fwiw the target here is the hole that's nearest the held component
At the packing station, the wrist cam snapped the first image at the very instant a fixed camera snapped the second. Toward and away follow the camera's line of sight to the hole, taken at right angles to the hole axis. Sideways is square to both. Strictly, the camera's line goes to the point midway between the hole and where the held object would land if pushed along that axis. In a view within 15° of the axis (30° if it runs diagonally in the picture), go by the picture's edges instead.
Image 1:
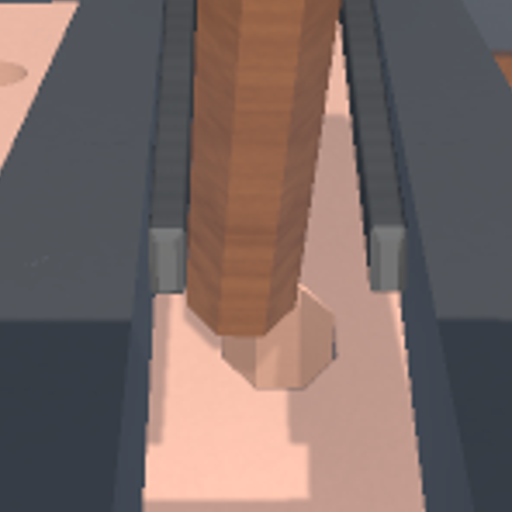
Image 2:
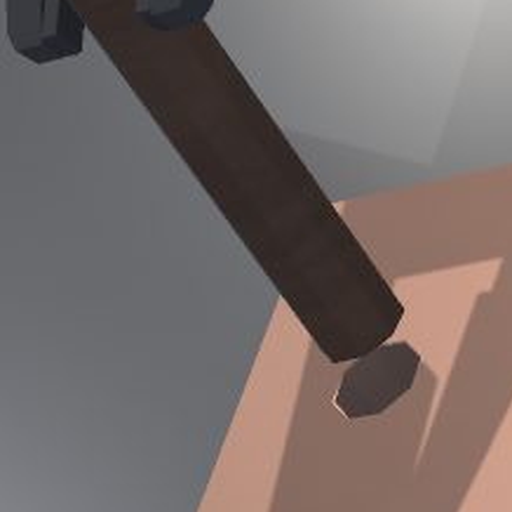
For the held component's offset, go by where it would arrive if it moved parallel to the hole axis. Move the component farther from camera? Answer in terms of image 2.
Yes

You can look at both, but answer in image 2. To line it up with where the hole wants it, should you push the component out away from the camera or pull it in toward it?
Push out

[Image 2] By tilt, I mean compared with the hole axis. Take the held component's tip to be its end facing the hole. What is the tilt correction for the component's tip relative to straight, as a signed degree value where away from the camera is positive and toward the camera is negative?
+8.0°

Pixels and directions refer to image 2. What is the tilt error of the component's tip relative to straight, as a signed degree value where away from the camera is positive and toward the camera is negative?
-8.0°

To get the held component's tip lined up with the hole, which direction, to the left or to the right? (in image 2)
Left

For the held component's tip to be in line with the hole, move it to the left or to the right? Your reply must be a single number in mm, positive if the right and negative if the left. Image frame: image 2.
-2.3
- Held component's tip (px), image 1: (240, 285)
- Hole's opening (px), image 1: (279, 335)
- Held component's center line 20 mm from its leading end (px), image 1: (249, 182)
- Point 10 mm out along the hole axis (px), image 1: (279, 275)
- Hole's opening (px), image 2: (376, 379)
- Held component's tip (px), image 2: (364, 332)
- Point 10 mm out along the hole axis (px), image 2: (329, 323)
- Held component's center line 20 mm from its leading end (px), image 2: (267, 195)
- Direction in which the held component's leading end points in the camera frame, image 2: [0.42, 0.72, 0.55]
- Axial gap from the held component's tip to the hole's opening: 7.8 mm
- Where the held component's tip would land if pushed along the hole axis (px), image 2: (401, 376)
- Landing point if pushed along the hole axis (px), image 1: (241, 332)
